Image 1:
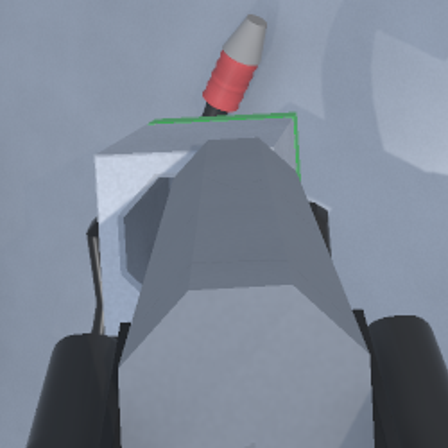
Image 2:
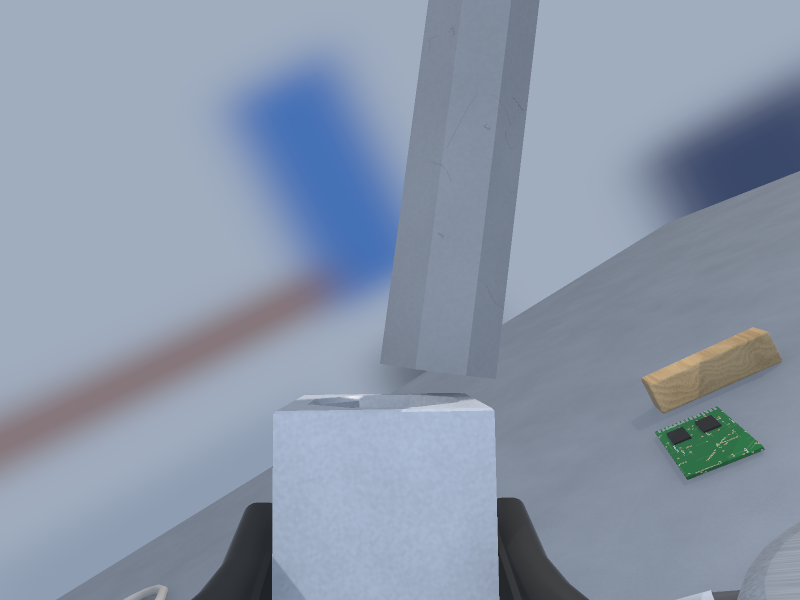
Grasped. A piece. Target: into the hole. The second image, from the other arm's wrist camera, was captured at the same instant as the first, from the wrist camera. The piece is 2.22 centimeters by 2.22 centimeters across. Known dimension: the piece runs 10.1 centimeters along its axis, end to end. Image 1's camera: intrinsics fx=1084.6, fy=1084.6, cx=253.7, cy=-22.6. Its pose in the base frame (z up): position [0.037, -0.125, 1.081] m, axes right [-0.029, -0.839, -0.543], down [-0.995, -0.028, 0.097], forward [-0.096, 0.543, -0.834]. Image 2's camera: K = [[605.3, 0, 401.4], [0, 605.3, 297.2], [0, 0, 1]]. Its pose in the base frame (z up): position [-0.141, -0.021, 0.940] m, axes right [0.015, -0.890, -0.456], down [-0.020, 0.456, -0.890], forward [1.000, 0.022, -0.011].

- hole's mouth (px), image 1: (188,243)
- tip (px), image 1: (236,200)
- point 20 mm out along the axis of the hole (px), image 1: (167,271)
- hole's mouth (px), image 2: (384,400)
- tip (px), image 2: (436,370)
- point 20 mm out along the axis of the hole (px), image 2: (383,290)
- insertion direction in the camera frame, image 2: [0.01, 1.00, -0.09]
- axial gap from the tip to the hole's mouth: 5.0 mm
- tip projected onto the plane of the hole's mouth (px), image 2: (436,396)
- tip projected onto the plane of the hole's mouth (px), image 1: (239,194)
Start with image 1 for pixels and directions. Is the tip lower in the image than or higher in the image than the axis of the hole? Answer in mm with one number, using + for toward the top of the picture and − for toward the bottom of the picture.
+9.2
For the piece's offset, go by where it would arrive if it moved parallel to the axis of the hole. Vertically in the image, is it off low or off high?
High
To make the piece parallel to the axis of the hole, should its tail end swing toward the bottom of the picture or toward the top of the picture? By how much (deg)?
down, 0.7°
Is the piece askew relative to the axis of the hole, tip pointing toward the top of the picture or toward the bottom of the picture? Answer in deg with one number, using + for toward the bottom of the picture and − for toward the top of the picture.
+0.7
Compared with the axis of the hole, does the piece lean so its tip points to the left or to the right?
left
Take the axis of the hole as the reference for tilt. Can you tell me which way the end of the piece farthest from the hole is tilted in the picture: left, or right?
Right
